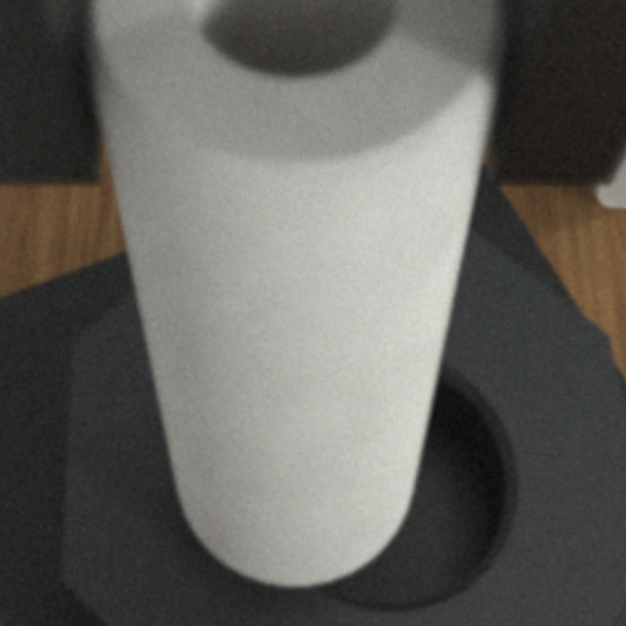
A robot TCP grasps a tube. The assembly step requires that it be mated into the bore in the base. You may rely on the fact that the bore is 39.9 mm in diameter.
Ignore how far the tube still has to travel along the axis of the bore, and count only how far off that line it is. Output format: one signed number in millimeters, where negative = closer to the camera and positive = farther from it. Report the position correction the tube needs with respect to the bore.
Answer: 7

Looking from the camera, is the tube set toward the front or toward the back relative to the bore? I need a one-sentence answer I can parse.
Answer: It is set toward the front.

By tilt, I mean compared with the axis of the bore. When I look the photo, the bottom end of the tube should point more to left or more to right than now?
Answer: left

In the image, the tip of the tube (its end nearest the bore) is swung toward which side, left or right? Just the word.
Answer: right

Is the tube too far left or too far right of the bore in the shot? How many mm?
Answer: Left, 13 mm
